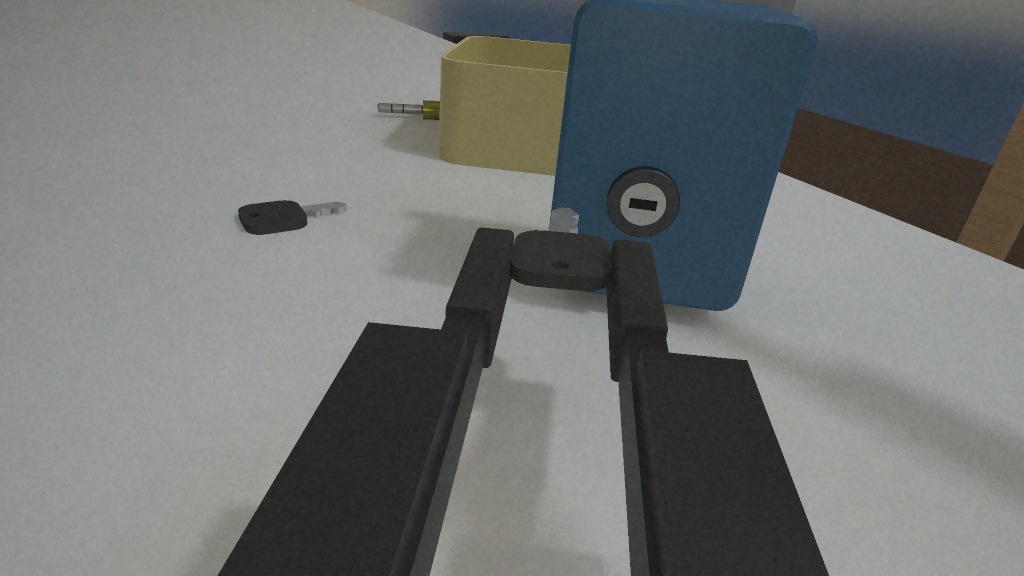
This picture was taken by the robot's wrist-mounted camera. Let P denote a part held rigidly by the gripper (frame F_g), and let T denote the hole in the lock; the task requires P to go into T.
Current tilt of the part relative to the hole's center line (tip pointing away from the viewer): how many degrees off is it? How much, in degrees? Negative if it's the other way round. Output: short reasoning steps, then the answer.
If it were straight, the part would be seen about 22° from end-on
It's seen about 22° from end-on
Its tail end leans 22 - 22 = 0°
Final answer: 0
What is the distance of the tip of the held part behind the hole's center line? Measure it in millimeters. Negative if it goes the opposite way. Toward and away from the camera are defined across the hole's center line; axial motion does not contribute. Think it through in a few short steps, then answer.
Tip at (565, 212), hole at (643, 204)
Gap along the axis ≈ 12.5 mm
Pushed straight in, it lands at (568, 197)
Its miss has a component of 2.7 px toward the viewer
Scale that way ≈ 3.06 px/mm
Offset = 2.7 / 3.06 = 0.9 mm
Final answer: -0.9
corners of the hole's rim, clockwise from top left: (630, 197), (657, 201), (655, 211), (628, 207)
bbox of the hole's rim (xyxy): [628, 197, 657, 211]
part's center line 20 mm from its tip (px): (562, 240)
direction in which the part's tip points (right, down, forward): [0.11, -0.48, 0.87]
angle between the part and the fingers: 0 deg
